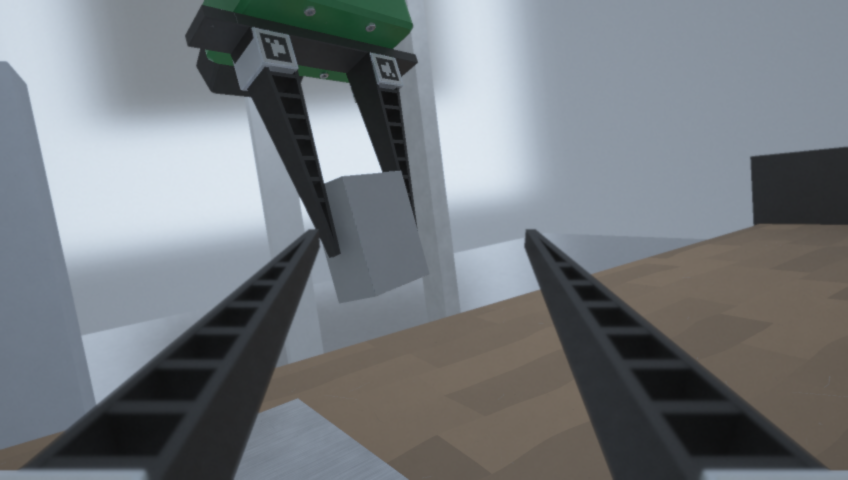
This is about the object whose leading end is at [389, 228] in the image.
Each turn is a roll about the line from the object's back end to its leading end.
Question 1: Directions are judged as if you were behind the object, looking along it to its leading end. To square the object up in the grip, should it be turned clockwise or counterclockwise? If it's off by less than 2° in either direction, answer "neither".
Counterclockwise

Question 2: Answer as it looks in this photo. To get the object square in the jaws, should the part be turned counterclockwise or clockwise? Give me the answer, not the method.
Clockwise
